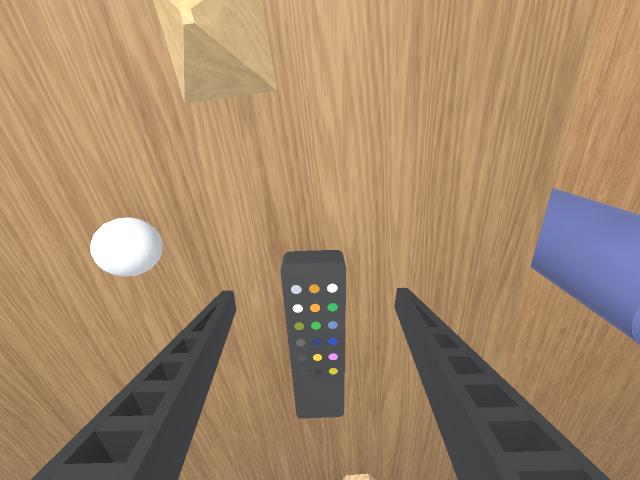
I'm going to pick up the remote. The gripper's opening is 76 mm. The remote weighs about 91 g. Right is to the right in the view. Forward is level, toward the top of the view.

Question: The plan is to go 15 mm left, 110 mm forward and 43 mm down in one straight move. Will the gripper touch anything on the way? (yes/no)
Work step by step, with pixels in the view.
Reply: Path of the gripper's tip: (315, 298) to (279, 36)
Height above the table: 61 mm to 18 mm
After 104 mm, a finger hits the pyramid at (184, 56).
Answer: yes
